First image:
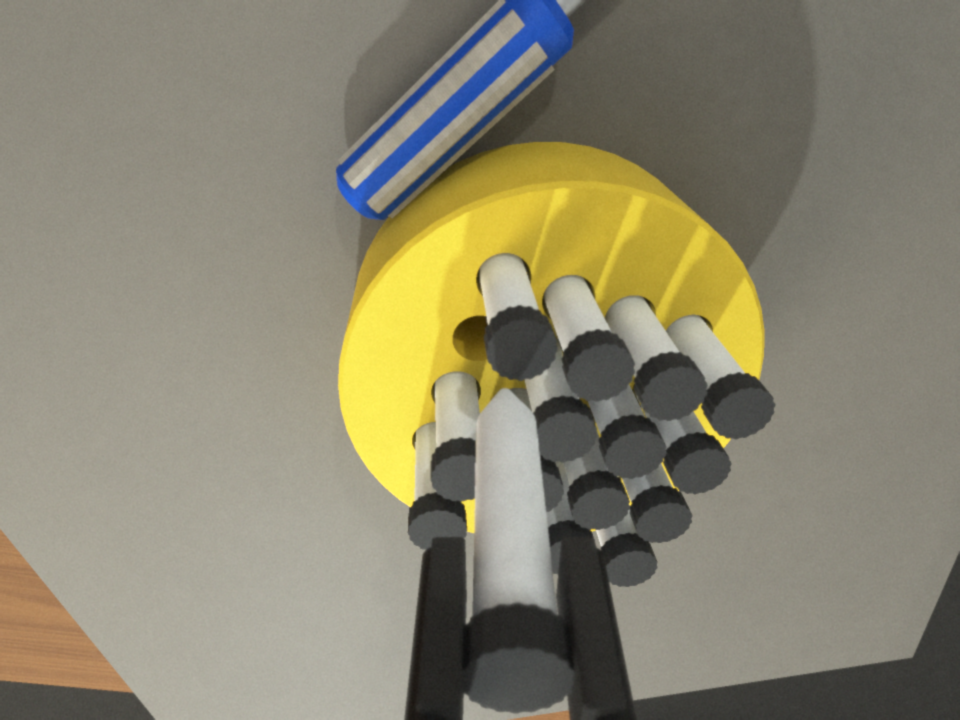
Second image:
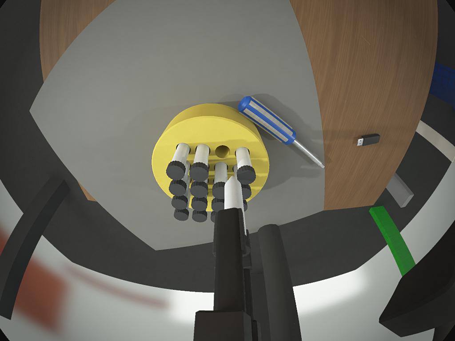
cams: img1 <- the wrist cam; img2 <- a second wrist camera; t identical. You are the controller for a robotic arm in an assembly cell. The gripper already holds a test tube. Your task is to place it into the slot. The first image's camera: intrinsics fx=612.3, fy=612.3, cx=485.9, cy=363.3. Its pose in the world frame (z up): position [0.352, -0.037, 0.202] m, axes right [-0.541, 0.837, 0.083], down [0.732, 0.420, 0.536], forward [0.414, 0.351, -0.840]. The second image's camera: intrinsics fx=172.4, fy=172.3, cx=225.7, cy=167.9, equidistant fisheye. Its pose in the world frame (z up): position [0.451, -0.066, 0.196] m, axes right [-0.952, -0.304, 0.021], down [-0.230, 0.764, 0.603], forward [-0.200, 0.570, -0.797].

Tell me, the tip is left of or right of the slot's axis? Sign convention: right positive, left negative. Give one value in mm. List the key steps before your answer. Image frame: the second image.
Tip at (232, 177), slot at (222, 151)
Gap along the axis ≈ 39.2 mm
Pushed straight in, it lands at (230, 152)
Its miss has a component of 7.9 px right
Scale that way ≈ 0.98 px/mm
Offset = 7.9 / 0.98 = 8.1 mm
Final answer: 8.1
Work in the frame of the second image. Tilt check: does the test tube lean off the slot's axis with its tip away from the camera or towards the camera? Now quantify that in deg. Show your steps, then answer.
If it were straight, the test tube would be seen about 40° from end-on
It's seen about 36° from end-on
Its tail end leans 40 - 36 = 4° towards the camera, so its tip points away from the camera
Final answer: Away, 4°
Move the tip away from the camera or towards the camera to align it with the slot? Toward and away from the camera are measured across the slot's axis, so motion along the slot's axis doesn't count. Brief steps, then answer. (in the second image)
The second image: tip at (232, 177), slot at (222, 151)
The first image: tip at (504, 394), slot at (478, 338)
Let g be the gap along the axis, d the offset away from the second image's camera, and s the offset to the right in the second image
s ≈ 8.0 mm
In the second image it looks 21.7 mm out along the axis: 0.52 g + 0.85 d - 0.04 s = 21.7
In the first image it looks 4.3 mm across the axis (right is positive): 0.94 d + 0.34 s = 4.3
Solving: g = 39.6 mm, d = 1.7 mm
Final answer: Towards
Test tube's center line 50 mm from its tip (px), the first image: (512, 566)
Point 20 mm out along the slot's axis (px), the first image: (484, 376)
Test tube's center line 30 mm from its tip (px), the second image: (233, 202)
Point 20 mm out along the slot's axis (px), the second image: (222, 163)
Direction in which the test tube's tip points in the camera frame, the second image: [0.00, -0.54, 0.84]
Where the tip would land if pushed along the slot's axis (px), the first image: (490, 316)
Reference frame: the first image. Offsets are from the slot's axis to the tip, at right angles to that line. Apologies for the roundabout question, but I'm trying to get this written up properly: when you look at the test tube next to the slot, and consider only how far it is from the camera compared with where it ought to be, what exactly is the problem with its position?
It's too close to the camera
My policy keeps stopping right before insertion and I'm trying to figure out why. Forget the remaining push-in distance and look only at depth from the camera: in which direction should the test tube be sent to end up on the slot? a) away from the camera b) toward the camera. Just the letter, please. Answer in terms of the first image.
a
